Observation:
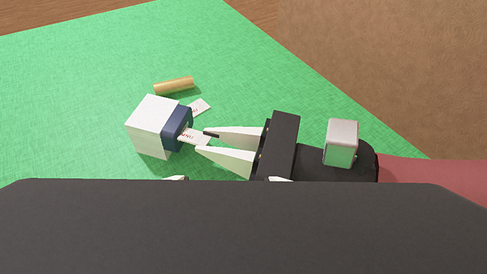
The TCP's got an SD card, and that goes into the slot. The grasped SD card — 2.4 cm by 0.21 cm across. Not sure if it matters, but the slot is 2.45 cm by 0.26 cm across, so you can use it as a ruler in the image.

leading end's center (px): (182, 133)
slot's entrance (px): (183, 131)
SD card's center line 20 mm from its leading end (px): (198, 138)
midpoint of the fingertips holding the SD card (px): (199, 139)
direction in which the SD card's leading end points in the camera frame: [-0.94, -0.26, 0.21]
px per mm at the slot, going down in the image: 0.9
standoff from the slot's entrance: 2.0 mm
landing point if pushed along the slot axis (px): (180, 132)

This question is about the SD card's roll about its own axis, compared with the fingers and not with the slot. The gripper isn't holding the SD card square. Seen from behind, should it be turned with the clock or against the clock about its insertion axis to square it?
It should be turned against the clock.

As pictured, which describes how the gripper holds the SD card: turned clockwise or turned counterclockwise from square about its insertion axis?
It's held turned clockwise from square.

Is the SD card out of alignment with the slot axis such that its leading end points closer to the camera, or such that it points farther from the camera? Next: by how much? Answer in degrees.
2° farther

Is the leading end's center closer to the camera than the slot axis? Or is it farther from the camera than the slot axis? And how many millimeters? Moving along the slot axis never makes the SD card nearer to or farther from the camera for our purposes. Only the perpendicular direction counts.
Unclear from this view: somewhere between 16.0 mm closer and 2.0 mm closer. I'd look again from closer, or from another side.

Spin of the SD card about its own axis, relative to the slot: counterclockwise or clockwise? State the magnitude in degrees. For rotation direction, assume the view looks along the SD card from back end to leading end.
19° clockwise

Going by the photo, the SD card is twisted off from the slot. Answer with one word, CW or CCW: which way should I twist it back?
CCW

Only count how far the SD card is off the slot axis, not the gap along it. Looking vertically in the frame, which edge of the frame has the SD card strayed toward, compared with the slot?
The bottom edge

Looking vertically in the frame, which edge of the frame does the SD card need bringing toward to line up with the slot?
The top edge
